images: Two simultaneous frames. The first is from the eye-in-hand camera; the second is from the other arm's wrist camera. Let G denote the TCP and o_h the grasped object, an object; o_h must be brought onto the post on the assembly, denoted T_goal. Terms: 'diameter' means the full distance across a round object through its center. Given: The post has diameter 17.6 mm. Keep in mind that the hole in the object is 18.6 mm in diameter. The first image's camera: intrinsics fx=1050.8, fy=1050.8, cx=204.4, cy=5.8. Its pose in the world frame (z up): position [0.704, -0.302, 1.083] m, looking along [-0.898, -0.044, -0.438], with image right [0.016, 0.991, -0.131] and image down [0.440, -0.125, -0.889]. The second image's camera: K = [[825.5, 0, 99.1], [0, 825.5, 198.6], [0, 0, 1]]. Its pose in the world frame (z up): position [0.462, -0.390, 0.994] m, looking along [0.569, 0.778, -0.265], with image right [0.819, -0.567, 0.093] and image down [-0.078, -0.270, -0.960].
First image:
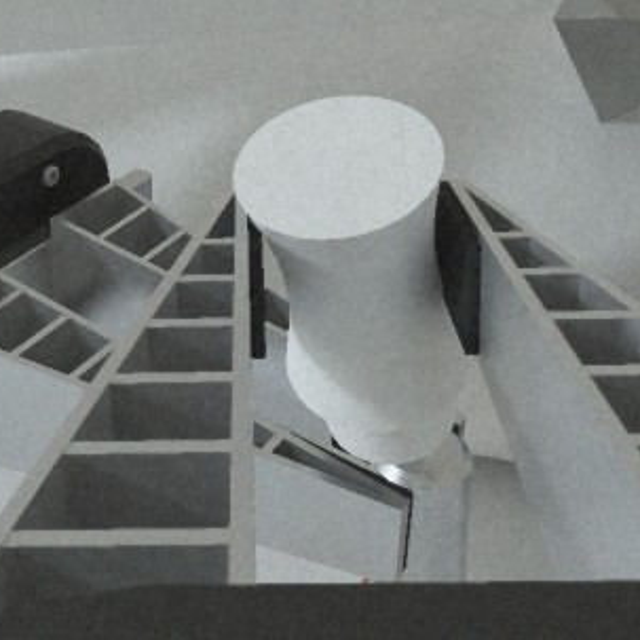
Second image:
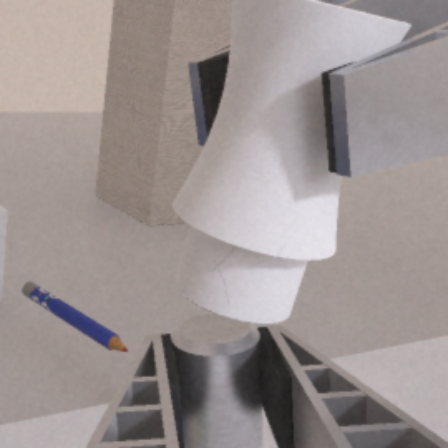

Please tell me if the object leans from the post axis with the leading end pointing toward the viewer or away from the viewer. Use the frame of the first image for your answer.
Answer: Away

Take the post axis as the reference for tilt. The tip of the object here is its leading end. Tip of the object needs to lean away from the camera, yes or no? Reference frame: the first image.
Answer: No
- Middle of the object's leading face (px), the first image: (390, 406)
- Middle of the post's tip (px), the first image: (420, 446)
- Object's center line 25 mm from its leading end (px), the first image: (368, 308)
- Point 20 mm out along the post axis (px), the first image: (423, 349)
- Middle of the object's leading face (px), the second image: (231, 296)
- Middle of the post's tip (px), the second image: (214, 327)
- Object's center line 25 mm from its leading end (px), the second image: (268, 174)
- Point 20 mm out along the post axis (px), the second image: (210, 233)
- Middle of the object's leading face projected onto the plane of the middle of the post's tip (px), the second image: (233, 336)
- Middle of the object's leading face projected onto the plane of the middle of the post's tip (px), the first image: (389, 447)
